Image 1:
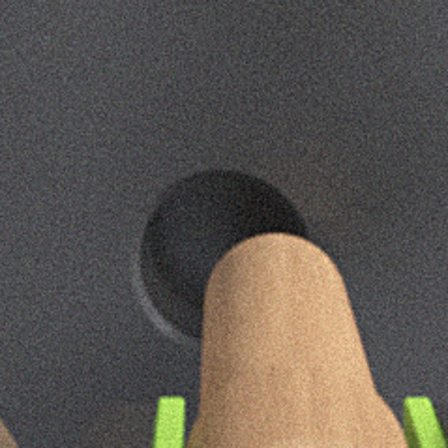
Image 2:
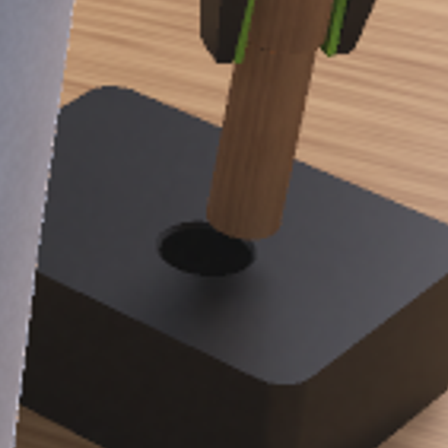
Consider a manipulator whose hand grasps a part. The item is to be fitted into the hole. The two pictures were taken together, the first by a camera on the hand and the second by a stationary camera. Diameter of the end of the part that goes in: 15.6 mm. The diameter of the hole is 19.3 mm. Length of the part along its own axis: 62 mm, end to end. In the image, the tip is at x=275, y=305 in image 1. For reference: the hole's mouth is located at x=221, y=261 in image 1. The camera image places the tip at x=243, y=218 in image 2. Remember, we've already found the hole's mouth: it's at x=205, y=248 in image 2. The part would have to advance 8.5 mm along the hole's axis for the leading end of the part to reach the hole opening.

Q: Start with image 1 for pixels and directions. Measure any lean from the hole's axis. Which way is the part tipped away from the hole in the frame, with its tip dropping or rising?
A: rising

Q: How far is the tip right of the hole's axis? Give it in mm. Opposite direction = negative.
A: 6

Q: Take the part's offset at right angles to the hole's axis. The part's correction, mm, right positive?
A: -6 mm

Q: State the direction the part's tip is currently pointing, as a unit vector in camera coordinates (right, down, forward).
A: [0.00, 0.00, 1.00]

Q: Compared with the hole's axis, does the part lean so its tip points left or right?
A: Left

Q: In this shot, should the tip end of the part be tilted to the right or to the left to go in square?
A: It should be tilted to the right.

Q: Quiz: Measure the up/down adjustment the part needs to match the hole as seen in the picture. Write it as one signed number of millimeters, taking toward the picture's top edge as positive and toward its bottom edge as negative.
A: +3 mm

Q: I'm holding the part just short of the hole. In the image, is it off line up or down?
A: down

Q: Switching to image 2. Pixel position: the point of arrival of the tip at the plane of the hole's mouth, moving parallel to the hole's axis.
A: x=238, y=252

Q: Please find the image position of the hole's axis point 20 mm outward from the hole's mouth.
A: x=215, y=168

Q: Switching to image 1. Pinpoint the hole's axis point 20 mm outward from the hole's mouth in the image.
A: x=212, y=302

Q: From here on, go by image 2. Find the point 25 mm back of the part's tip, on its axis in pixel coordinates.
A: x=263, y=118

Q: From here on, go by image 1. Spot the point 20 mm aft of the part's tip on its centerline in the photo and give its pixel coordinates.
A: x=282, y=365

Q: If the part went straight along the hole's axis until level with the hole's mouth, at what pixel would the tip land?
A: x=275, y=287

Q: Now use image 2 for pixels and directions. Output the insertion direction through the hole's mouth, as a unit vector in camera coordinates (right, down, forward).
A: [-0.01, 0.83, 0.55]
